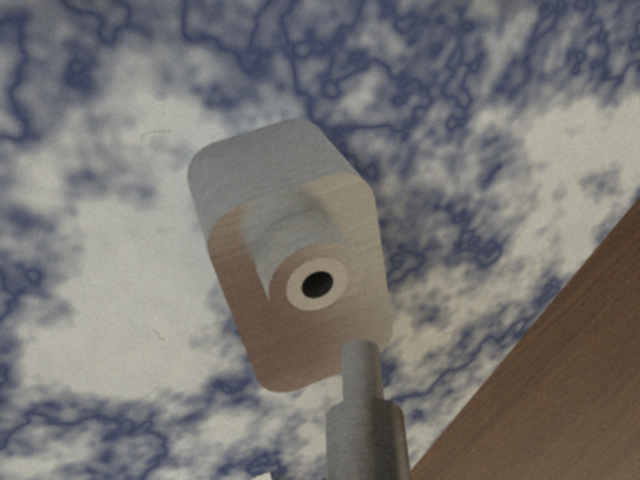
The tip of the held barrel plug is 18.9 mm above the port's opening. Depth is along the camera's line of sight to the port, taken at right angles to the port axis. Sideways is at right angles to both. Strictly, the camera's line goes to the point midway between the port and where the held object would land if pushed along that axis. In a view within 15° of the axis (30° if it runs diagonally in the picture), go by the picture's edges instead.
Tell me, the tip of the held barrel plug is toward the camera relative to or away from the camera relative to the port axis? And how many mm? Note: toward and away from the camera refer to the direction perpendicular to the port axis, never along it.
Toward, 2.5 mm
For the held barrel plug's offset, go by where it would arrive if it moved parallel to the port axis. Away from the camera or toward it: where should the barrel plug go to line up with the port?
Away from it
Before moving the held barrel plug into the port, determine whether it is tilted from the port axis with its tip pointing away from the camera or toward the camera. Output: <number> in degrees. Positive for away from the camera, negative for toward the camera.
-4
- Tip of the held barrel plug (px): (360, 346)
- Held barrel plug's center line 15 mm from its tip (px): (366, 446)
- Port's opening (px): (317, 284)
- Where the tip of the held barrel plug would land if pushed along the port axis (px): (318, 272)
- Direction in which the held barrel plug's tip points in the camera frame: [0.00, -0.70, 0.71]
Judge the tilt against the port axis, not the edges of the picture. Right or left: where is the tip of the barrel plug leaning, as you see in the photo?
right
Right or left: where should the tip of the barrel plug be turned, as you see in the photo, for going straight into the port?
left
